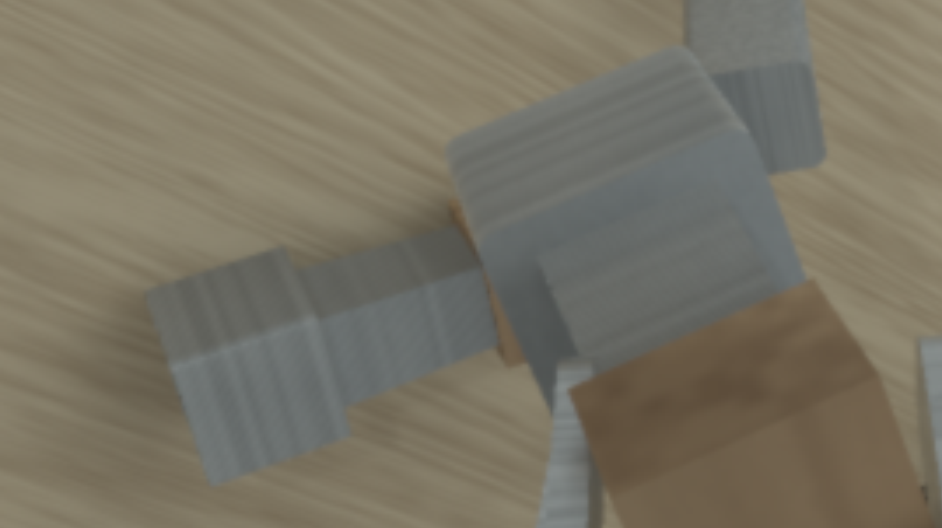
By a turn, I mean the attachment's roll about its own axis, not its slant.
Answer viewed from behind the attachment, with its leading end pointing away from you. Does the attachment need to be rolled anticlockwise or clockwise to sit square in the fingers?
Clockwise
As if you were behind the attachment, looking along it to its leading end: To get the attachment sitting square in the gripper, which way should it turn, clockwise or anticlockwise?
Clockwise
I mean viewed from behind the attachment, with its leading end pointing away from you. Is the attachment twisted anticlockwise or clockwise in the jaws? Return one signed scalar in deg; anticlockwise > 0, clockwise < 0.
16
